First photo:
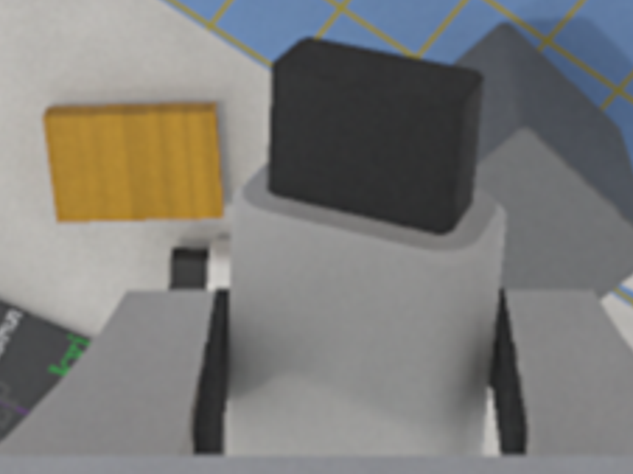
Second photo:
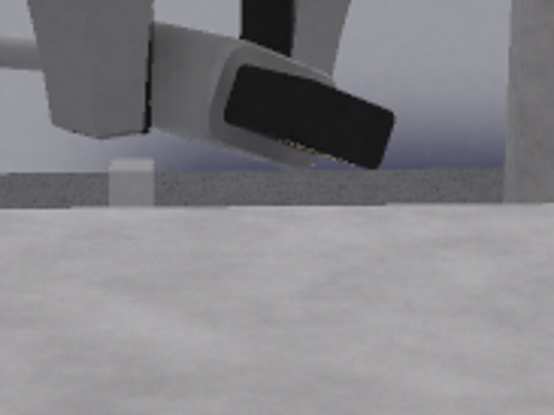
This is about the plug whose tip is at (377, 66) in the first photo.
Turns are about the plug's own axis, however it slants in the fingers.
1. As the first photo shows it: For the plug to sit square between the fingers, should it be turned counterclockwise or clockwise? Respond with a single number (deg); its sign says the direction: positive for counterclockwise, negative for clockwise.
21
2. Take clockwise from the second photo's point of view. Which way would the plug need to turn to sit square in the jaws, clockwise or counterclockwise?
Counterclockwise
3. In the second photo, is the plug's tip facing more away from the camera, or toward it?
Toward
